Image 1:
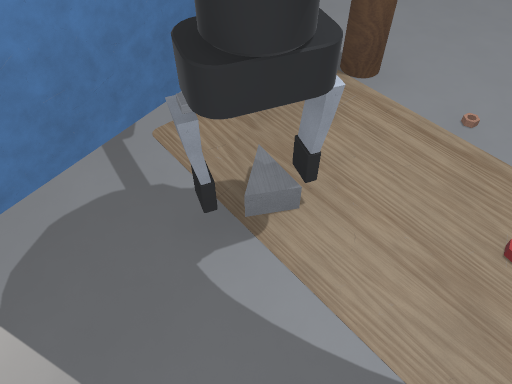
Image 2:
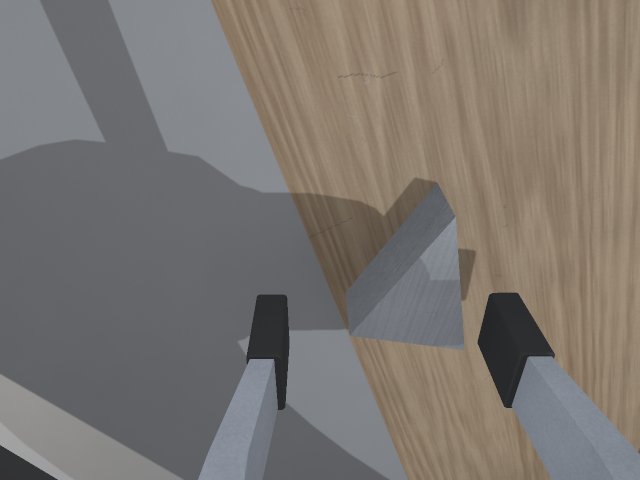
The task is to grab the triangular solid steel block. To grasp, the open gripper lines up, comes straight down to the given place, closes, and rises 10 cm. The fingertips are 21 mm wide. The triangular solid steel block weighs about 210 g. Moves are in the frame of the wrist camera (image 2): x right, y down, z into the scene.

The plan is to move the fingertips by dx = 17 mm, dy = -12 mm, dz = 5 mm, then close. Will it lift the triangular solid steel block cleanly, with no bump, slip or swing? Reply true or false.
true

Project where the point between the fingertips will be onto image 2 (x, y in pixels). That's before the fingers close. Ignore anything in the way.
(430, 284)

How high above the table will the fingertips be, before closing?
13 mm

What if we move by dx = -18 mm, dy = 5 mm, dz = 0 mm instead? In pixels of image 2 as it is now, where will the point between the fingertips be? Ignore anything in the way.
(332, 334)

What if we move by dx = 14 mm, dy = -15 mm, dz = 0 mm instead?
(425, 276)

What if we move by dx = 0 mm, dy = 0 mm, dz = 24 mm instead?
(376, 309)

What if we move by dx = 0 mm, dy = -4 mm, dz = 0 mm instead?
(385, 309)

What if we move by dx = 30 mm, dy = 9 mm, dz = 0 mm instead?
(472, 346)

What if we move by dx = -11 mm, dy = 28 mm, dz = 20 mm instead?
(349, 382)
